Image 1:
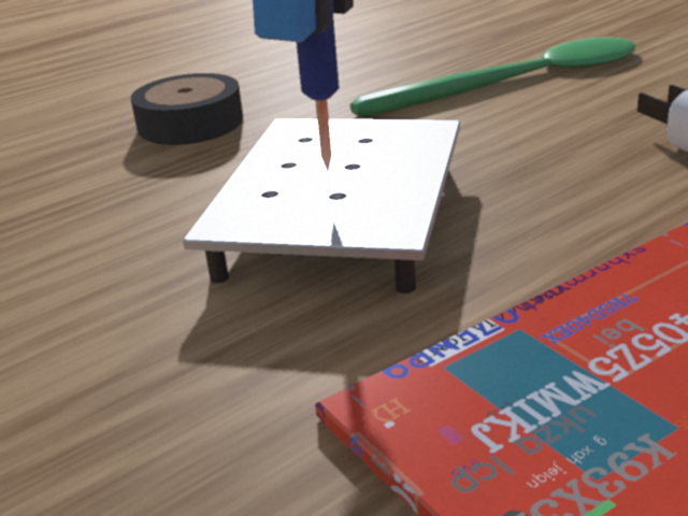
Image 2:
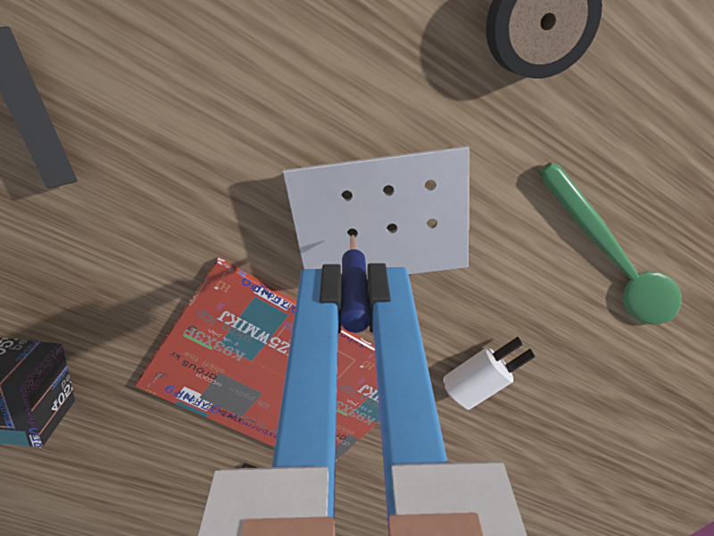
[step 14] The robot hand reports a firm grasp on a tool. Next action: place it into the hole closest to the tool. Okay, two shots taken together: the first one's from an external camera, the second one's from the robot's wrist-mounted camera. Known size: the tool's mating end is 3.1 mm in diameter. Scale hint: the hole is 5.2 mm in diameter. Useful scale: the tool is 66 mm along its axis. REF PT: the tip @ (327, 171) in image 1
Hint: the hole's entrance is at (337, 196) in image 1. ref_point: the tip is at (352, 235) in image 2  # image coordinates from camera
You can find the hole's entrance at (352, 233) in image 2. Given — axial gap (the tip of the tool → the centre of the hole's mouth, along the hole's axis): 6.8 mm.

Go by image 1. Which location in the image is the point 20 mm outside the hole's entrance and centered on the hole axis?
(331, 124)

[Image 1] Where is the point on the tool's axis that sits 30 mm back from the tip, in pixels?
(317, 59)

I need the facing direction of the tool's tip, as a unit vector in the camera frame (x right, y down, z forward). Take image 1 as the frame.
[0.08, 0.86, 0.50]

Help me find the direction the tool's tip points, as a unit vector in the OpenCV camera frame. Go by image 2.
[-0.02, -0.50, 0.86]

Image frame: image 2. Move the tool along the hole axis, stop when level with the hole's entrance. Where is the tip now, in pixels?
(352, 229)

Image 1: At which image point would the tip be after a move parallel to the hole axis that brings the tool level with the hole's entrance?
(330, 195)

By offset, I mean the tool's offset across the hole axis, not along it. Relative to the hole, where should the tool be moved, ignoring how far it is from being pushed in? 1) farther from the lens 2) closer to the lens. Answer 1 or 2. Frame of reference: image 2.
1

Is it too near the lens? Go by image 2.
Yes

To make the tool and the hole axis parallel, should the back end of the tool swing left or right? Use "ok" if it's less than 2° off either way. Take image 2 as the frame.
ok
